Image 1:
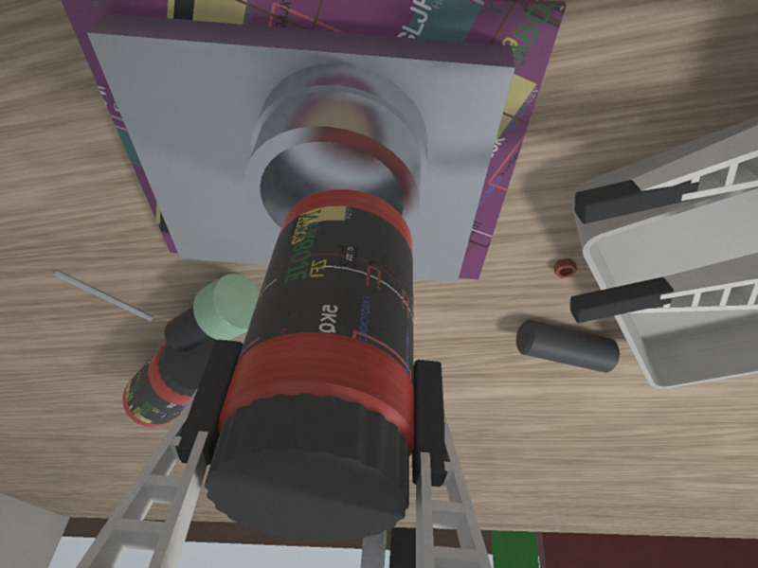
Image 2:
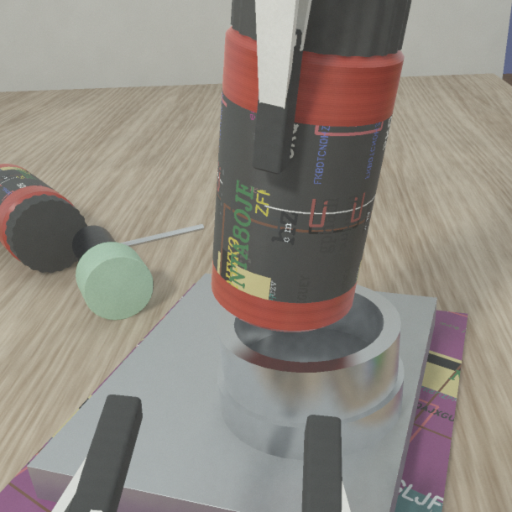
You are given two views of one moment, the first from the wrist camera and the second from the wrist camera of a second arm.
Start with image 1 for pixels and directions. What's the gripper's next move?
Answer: Tilt the gripped jar's rear end 10° further from the camera, pivoting on its leading end. Shift the gripped jar 7.4 mm to the left and 5.4 mm nearer to the camera. Then push it straight in.
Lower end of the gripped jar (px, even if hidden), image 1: (347, 242)
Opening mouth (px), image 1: (332, 201)
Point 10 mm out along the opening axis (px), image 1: (327, 222)
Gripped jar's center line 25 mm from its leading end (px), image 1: (339, 294)
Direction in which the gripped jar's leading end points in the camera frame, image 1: [0.05, -0.67, 0.74]
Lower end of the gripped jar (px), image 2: (282, 293)
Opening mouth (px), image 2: (308, 319)
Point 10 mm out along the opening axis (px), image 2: (307, 292)
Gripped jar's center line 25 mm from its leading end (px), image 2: (291, 221)
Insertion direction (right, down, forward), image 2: [0.04, 0.86, 0.51]
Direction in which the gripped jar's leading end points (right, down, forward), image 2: [-0.12, 0.81, 0.57]
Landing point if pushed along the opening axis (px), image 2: (283, 327)
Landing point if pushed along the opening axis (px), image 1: (351, 217)
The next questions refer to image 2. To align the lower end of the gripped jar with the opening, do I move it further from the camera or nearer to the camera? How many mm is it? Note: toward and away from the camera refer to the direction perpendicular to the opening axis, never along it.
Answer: Further, 4.2 mm
